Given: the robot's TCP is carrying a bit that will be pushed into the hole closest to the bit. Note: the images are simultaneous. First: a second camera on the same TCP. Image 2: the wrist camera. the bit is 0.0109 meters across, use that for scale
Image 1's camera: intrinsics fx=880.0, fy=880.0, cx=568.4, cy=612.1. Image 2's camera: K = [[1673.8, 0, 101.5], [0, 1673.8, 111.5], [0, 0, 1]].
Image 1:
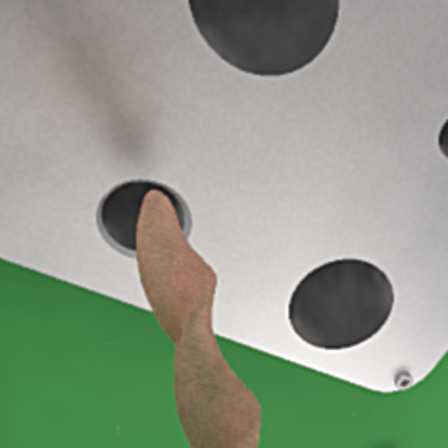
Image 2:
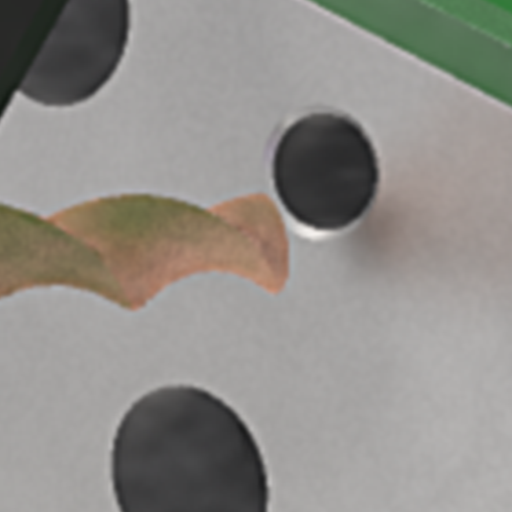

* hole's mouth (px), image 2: (319, 172)
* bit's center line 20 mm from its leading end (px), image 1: (188, 308)
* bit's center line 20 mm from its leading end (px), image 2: (167, 250)

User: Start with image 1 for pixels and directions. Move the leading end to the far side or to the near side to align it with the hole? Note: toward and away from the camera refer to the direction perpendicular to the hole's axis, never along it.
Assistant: far side
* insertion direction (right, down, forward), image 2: [0.60, -0.03, 0.80]
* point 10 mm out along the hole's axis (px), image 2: (271, 178)
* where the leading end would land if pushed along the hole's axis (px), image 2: (316, 234)
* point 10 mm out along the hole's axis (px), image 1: (160, 257)

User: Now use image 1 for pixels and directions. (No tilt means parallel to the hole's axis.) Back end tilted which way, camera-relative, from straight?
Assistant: Away from the camera.

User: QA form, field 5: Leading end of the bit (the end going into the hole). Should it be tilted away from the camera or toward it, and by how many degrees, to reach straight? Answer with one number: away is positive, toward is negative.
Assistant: 3°
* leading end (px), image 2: (267, 243)
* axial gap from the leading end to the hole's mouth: 0.0103 m

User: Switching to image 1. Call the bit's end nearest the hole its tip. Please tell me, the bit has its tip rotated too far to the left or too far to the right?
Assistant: Too far to the right.

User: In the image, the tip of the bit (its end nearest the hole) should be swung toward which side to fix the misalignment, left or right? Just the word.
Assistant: left
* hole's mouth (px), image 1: (145, 221)
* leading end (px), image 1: (161, 220)
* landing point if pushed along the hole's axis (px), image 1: (145, 182)

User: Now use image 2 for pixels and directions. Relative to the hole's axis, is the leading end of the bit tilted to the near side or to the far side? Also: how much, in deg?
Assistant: 3° to the far side
